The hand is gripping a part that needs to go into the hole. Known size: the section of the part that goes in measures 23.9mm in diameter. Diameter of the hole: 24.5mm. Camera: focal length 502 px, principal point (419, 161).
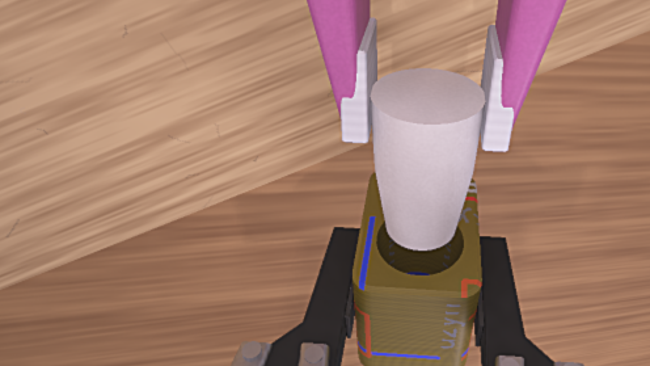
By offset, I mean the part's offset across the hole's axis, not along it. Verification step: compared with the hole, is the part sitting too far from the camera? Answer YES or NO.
NO
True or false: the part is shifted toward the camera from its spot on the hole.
True
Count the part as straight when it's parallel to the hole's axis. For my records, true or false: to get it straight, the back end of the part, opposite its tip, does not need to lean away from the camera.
True
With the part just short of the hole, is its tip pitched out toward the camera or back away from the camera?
Out toward the camera
